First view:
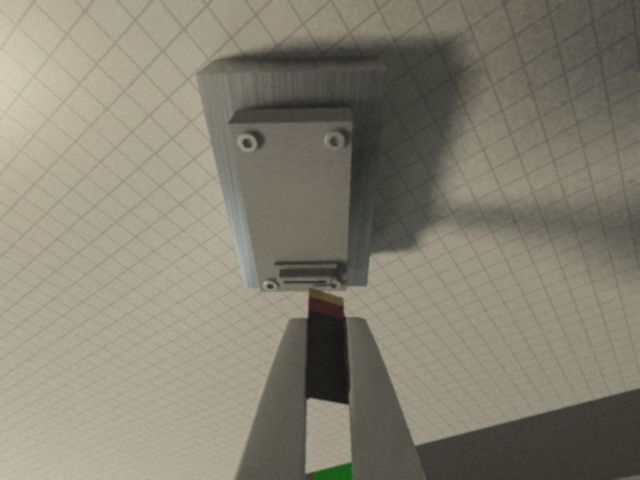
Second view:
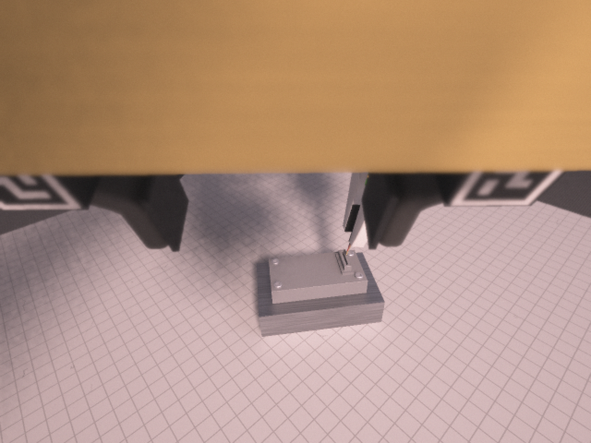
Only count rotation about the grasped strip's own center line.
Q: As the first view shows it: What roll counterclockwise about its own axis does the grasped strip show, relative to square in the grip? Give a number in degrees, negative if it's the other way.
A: -29.8
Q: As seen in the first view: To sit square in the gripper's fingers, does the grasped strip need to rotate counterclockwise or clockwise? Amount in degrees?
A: Counterclockwise, 29.8°
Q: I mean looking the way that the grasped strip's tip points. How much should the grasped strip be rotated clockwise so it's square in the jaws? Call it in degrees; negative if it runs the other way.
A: -29.8
